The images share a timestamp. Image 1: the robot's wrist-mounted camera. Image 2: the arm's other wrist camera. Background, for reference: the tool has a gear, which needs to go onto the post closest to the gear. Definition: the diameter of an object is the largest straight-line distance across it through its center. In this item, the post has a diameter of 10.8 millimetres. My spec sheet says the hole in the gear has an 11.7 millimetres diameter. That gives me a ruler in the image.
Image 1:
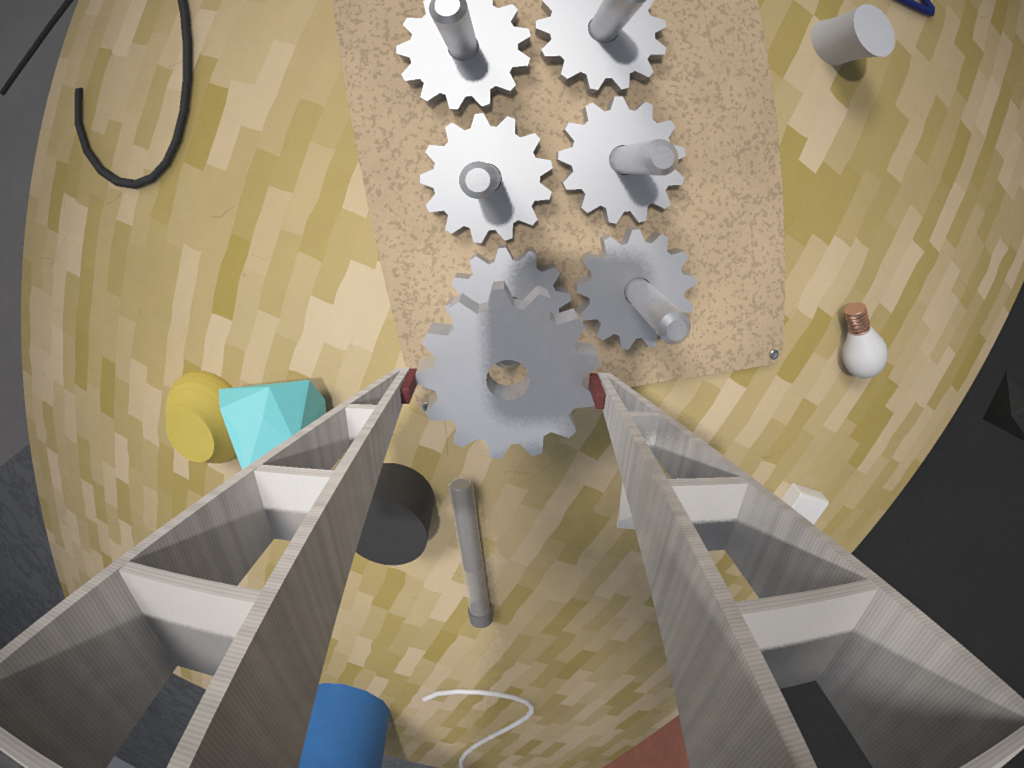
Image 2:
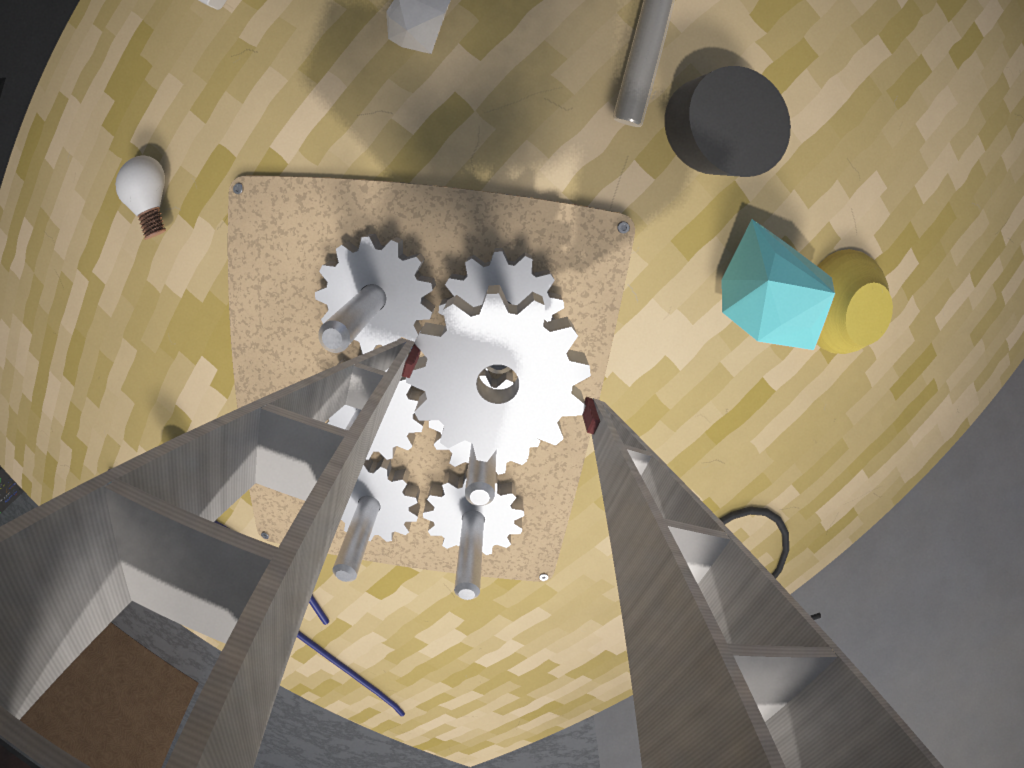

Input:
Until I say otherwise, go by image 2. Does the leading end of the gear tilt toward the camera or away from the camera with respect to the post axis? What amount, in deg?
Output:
0 degrees
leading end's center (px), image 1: (508, 366)
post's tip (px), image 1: (508, 354)
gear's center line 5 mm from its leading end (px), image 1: (508, 373)
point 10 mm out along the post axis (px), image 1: (508, 367)
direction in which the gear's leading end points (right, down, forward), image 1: [-0.01, -0.40, 0.92]
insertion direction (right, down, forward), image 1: [-0.01, -0.41, 0.91]
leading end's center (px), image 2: (498, 370)
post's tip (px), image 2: (498, 359)
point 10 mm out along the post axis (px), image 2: (498, 372)
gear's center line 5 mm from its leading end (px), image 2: (498, 377)
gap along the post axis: 9 mm
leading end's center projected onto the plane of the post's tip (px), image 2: (499, 359)
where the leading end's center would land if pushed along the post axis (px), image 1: (508, 355)
